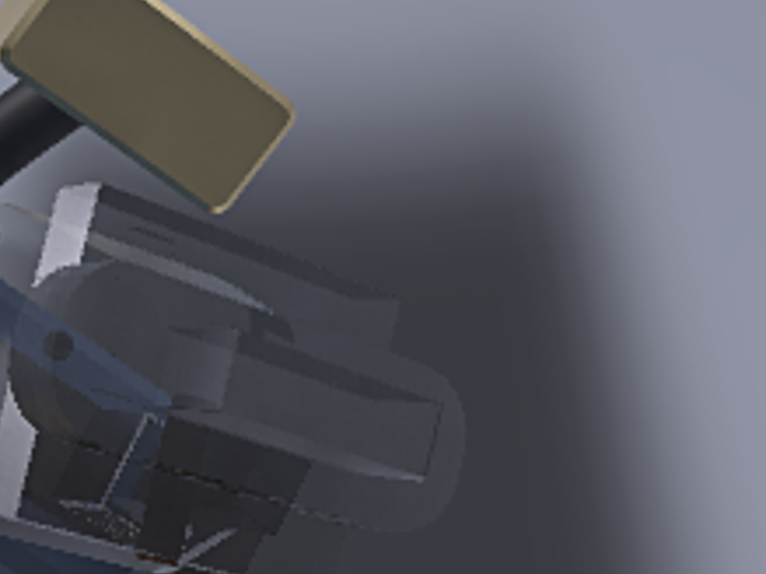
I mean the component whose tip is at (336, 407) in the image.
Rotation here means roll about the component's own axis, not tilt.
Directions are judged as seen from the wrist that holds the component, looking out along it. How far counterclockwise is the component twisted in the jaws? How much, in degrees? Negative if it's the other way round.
-15
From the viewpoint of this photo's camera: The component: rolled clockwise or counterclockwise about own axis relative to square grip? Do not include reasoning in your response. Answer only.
counterclockwise
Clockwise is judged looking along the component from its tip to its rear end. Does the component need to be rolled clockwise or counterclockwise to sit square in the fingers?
clockwise
